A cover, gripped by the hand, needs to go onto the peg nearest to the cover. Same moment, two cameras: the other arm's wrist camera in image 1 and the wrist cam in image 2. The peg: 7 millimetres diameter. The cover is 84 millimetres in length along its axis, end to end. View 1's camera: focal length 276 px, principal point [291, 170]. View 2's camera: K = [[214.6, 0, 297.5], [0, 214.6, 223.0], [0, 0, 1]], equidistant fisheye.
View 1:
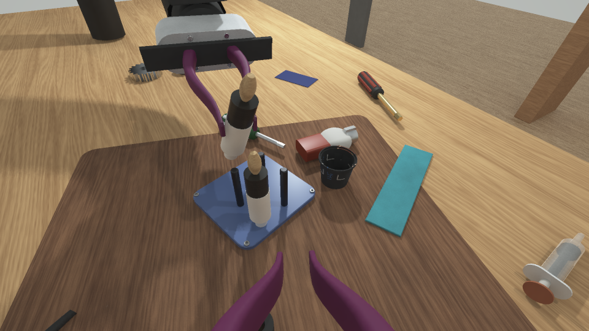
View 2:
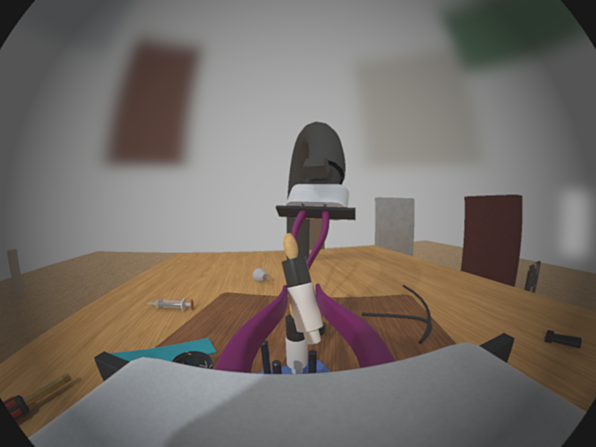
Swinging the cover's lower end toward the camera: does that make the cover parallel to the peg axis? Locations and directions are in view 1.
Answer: yes
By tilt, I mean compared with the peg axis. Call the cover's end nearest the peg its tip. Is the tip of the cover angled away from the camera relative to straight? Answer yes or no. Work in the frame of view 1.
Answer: yes
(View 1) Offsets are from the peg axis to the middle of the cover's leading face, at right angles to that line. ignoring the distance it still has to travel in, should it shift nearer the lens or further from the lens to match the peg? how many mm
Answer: nearer the lens, 4.8 mm
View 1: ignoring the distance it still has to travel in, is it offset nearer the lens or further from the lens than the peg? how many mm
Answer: further from the lens, 4.8 mm
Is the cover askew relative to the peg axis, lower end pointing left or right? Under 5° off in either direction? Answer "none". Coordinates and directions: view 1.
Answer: left
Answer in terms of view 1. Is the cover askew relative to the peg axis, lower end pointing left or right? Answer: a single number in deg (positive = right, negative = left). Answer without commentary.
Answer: -14
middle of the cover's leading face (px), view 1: [230, 154]
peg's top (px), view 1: [234, 169]
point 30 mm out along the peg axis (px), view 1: [229, 142]
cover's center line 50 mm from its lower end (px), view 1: [241, 114]
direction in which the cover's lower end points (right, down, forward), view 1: [-0.32, 0.52, 0.79]
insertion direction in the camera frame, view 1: [-0.01, 0.72, 0.69]
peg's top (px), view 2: [312, 351]
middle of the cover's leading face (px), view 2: [313, 341]
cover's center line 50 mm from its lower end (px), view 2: [297, 278]
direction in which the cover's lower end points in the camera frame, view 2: [0.23, 0.94, -0.25]
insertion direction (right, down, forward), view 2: [0.02, 1.00, 0.06]
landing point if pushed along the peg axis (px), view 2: [313, 355]
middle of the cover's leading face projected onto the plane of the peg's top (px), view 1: [232, 166]
